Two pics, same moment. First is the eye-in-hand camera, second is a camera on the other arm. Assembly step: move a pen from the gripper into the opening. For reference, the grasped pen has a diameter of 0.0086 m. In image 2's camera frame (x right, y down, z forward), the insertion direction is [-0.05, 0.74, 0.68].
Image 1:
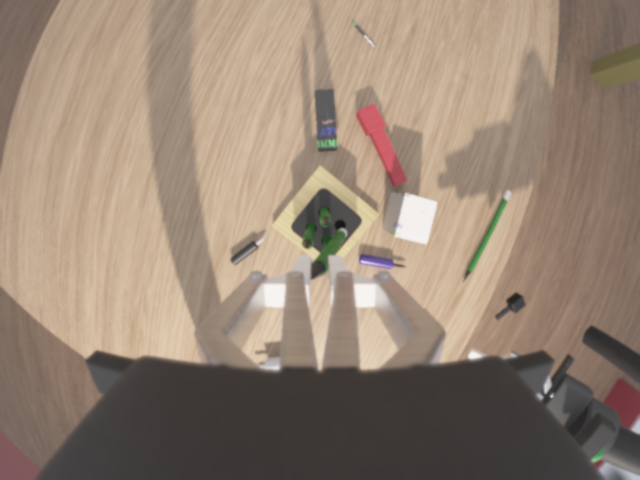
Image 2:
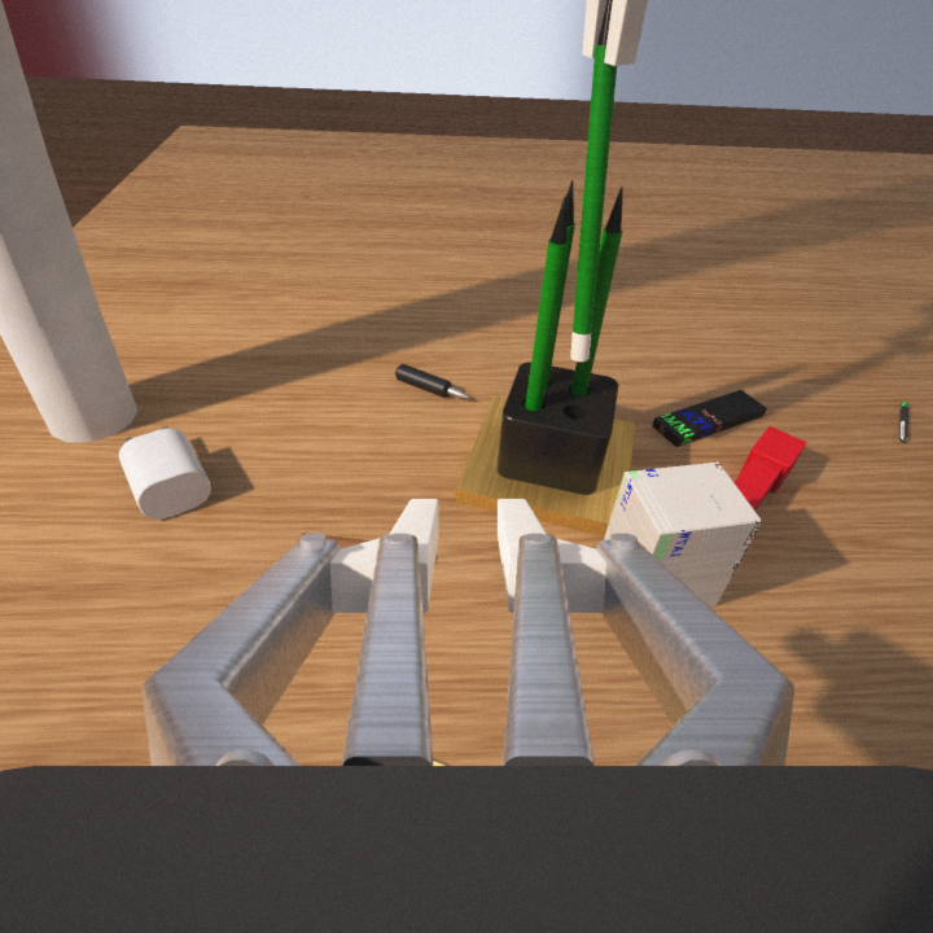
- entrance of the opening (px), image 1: (340, 225)
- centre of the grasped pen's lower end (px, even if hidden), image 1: (342, 233)
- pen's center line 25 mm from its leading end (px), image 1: (339, 237)
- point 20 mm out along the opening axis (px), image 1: (341, 227)
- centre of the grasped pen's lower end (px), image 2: (579, 359)
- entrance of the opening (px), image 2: (574, 412)
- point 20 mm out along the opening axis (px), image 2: (581, 379)
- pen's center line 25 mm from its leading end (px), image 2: (584, 308)
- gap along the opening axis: 32.1 mm
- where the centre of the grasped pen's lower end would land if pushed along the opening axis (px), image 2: (568, 413)
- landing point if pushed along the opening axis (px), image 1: (339, 228)
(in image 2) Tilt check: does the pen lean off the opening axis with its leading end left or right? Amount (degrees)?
right, 6°
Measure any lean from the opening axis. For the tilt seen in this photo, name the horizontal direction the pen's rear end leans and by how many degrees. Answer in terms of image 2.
Left, 6°
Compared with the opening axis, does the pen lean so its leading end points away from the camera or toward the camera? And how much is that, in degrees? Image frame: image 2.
toward, 8°
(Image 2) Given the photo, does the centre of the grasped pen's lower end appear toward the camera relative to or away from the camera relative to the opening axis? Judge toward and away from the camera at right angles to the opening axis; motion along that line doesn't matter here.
toward
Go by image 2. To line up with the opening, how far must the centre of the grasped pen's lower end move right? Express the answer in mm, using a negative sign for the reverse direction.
2.7
